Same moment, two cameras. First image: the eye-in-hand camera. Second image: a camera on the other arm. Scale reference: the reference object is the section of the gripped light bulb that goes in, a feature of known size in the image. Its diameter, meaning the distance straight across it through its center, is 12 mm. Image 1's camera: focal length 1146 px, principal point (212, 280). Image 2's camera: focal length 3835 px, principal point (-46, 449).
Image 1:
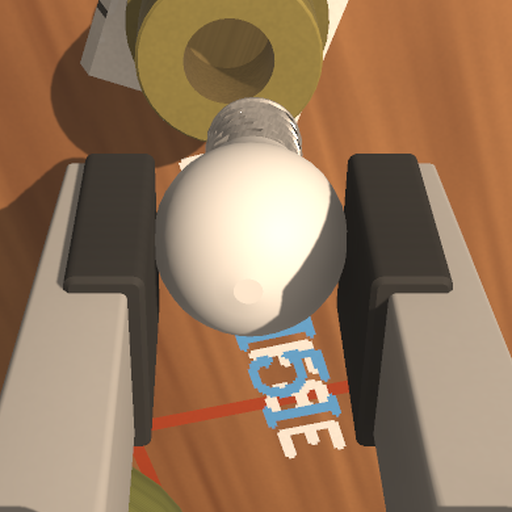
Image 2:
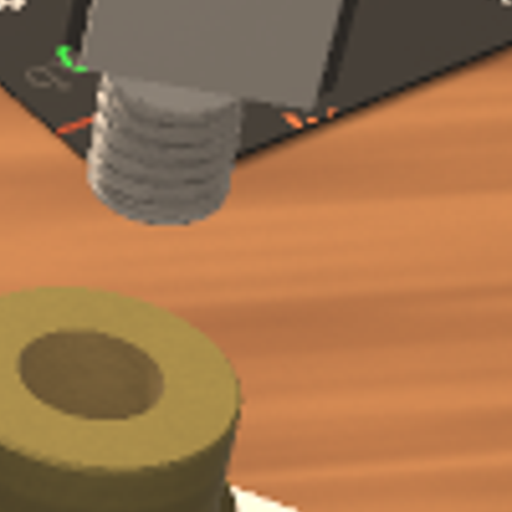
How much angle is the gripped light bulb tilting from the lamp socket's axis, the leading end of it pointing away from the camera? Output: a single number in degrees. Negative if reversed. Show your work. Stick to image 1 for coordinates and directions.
Leading end at (254, 138)
30 mm back along its center line: (249, 263)
If it were straight, that would be at (265, 272)
The difference has a component of 10.5 px towards the camera
At about 7.98 px/mm, that's 10.5 / 7.98 = 1.3 mm
Its back end leans asin(1.3 / 30) = 2° that way, so its leading end points away from the camera
Final answer: +2
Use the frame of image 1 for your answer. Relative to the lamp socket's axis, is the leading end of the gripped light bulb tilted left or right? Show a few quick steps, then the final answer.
Leading end at (254, 138)
30 mm back along its center line: (249, 263)
If it were straight, that would be at (265, 272)
The difference has a component of 15.0 px left
At about 9.64 px/mm, that's 15.0 / 9.64 = 1.6 mm
Its back end leans asin(1.6 / 30) = 3° that way, so its leading end points right
Final answer: right
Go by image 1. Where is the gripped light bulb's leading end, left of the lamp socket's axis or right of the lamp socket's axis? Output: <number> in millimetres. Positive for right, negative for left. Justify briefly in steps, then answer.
Leading end at (254, 138), lamp socket at (228, 61)
Gap along the axis ≈ 17.9 mm
Pushed straight in, it lands at (249, 78)
Its miss has a component of 19.4 px right
Scale that way ≈ 7.26 px/mm
Offset = 19.4 / 7.26 = 2.7 mm
Final answer: +2.7
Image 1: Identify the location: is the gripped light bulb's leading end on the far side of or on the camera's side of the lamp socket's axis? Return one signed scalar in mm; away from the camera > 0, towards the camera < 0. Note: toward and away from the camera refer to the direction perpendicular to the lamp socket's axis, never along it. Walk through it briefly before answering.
Image 1: leading end at (254, 138), lamp socket at (228, 61)
Image 2: leading end at (157, 185), lamp socket at (91, 374)
Let g be the gap along the axis, d the offset away from image 1's camera, and s the offset to the right in image 1
s ≈ 2.7 mm
In image 1 it looks 9.6 mm out along the axis: 0.4 g + 0.91 d - 0.02 s = 9.6
In image 2 it looks 16.2 mm out along the axis: 0.81 g + 0.08 d + 0.58 s = 16.2
Solving: g = 17.8 mm, d = 2.8 mm
Final answer: +2.8
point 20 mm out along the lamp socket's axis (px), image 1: (232, 128)
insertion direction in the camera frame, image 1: [-0.01, -0.57, 0.82]
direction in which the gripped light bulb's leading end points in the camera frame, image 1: [0.05, -0.53, 0.84]
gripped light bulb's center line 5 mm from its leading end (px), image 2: (165, 136)
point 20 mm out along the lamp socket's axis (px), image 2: (130, 178)
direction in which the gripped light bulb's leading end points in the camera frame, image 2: [-0.09, 0.75, 0.65]
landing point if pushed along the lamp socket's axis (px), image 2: (122, 359)
